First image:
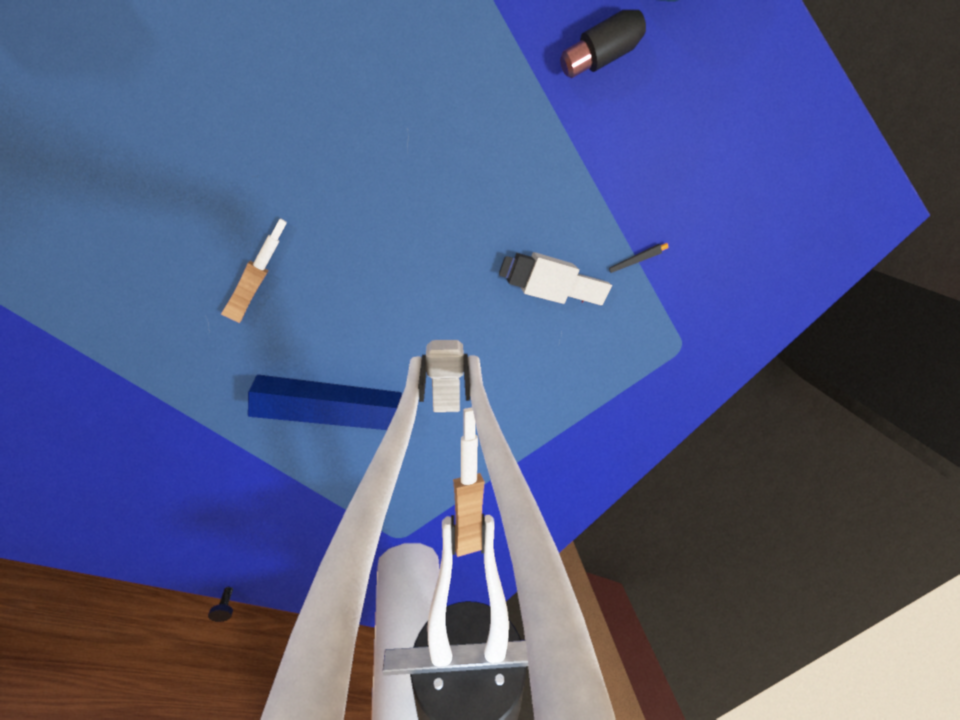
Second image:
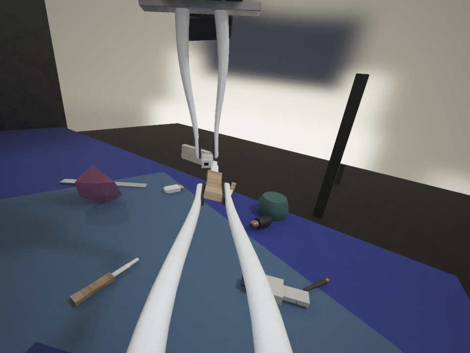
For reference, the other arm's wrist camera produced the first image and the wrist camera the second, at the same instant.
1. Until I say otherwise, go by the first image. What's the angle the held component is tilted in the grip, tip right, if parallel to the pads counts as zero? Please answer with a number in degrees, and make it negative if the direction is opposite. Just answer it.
1
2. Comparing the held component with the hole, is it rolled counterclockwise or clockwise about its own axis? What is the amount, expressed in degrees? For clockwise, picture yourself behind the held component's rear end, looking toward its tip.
Can't tell exactly from this view: probably between 25° clockwise and 15° counterclockwise. A closer look or another angle would help.
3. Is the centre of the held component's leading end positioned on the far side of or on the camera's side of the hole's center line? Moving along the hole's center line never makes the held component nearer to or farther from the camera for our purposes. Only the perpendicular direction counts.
camera's side
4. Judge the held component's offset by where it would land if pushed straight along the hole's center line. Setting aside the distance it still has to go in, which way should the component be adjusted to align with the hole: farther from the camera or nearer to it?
Farther
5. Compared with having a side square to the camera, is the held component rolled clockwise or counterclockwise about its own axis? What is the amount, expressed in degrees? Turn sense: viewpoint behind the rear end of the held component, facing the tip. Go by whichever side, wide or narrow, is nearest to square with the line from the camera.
Unclear from this view: probably between 34° clockwise and 6° counterclockwise. I'd look again from closer, or from another side.
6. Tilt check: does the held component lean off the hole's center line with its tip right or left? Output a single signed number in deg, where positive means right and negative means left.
1
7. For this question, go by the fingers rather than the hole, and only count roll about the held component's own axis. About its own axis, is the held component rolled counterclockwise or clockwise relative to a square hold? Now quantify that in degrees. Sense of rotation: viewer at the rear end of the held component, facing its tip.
Unclear from this view: somewhere between 36° clockwise and 4° counterclockwise. I'd look again from closer, or from another side.
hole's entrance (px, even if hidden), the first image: (446,406)
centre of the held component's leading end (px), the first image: (469,409)
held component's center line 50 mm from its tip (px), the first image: (468,511)
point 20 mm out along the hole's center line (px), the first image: (448,450)
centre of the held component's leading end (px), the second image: (214,162)
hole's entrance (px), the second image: (206,164)
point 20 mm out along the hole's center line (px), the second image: (205,170)
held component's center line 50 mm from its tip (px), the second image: (213,182)
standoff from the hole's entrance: 0.6 mm
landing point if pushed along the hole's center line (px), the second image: (214,162)
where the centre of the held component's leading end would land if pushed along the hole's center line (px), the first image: (469,408)
